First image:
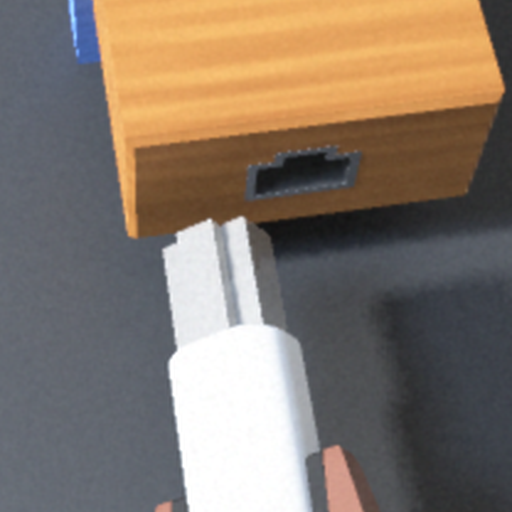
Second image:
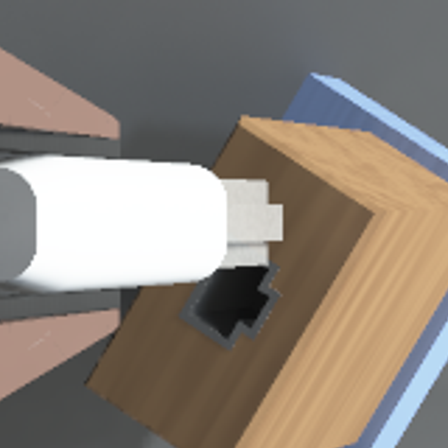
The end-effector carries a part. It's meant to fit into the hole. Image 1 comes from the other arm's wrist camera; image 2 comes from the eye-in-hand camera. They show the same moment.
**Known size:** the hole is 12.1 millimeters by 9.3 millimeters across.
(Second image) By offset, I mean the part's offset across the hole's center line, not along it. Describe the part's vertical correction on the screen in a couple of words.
Move it down
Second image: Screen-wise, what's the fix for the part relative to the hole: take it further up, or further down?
Take it further down on the screen.
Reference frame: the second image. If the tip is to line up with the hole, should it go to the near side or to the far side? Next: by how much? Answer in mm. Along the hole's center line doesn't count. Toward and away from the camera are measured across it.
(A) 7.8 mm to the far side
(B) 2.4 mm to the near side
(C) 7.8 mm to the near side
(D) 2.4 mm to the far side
A
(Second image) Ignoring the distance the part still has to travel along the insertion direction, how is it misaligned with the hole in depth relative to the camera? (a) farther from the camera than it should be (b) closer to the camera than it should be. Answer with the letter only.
b
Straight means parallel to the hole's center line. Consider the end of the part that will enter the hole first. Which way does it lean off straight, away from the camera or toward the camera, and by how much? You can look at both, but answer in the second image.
Away from the camera, 3°
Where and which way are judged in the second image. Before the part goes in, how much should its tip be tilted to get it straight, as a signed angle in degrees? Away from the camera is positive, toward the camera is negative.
-3°
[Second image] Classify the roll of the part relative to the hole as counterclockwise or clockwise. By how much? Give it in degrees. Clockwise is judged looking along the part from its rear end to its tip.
Counterclockwise, 32°
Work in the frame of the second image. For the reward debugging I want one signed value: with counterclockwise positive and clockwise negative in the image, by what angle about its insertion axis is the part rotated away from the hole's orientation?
32°
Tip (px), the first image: (216, 240)
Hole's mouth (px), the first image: (302, 176)
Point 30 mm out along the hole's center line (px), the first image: (350, 397)
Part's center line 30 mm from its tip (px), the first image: (253, 471)
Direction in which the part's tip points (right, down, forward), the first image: [-0.14, -0.84, 0.52]
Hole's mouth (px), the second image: (229, 291)
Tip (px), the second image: (245, 222)
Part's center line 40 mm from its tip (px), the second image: (48, 224)
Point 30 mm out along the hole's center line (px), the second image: (84, 303)
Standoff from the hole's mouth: 7.9 mm
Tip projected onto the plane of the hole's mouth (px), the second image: (277, 222)
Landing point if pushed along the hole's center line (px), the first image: (206, 185)
